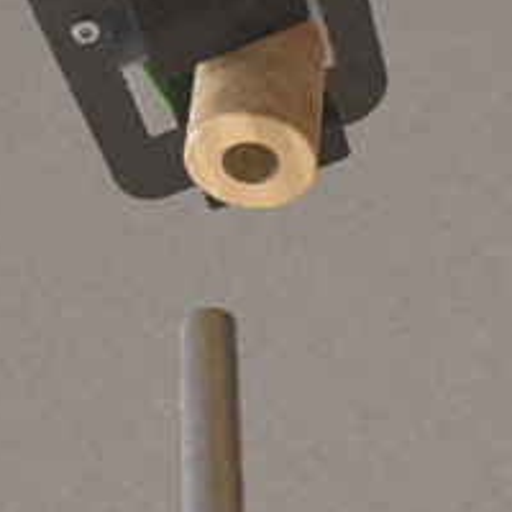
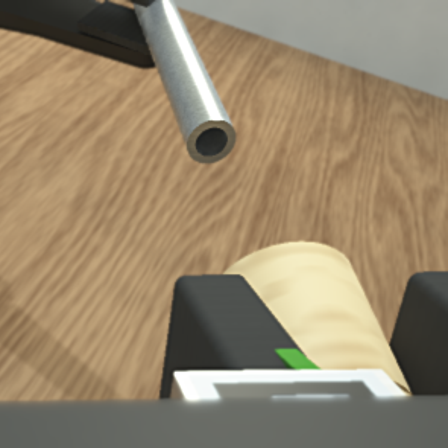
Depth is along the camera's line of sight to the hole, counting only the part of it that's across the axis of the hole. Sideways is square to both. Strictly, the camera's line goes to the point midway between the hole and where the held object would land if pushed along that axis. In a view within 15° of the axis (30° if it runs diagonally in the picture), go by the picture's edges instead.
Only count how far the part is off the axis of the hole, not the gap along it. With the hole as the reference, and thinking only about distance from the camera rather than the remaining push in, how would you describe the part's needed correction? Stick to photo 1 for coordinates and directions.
Further from the camera
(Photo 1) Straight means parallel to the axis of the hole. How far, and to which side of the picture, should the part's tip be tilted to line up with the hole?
7° to the right
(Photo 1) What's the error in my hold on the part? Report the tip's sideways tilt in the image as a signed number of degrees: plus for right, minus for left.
-7°
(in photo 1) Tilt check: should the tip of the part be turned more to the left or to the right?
right
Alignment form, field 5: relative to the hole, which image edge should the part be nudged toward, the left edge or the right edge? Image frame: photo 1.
Right edge
